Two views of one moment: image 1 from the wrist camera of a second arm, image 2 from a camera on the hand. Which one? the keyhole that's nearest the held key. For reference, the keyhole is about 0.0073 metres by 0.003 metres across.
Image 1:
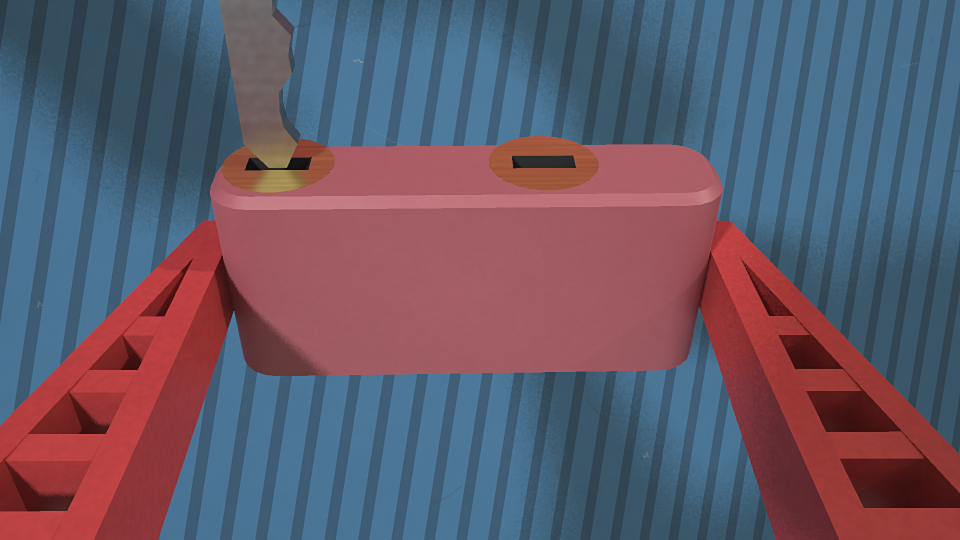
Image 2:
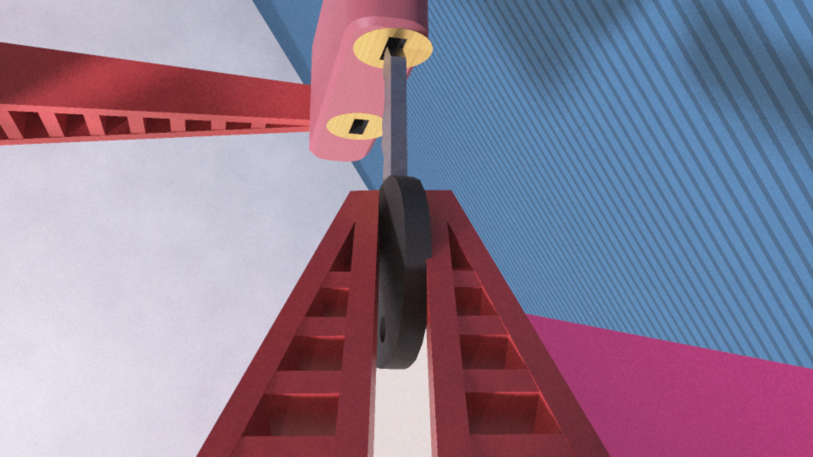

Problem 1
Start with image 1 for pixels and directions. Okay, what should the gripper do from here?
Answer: It's lined up and straight, so slide it straight in.
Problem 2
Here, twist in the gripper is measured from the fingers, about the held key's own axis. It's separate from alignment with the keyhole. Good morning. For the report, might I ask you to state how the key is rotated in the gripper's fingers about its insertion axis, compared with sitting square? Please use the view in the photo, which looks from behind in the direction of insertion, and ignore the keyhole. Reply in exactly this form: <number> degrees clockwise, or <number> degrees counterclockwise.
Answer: 13.7 degrees clockwise
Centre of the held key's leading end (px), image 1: (279, 162)
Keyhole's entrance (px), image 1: (278, 164)
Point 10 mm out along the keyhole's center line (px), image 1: (266, 83)
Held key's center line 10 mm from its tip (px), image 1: (267, 81)
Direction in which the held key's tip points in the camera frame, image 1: [-0.01, 0.81, 0.59]
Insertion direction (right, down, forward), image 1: [-0.01, 0.81, 0.59]
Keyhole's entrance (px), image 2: (392, 49)
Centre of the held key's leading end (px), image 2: (393, 50)
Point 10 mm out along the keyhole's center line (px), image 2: (393, 106)
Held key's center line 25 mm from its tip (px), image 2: (394, 197)
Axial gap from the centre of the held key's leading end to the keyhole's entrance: 0.000 m
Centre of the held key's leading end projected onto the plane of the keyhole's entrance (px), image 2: (393, 49)
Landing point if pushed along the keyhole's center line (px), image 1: (279, 163)
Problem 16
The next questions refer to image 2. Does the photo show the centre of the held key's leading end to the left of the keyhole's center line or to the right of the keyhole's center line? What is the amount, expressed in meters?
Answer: 0.000 m
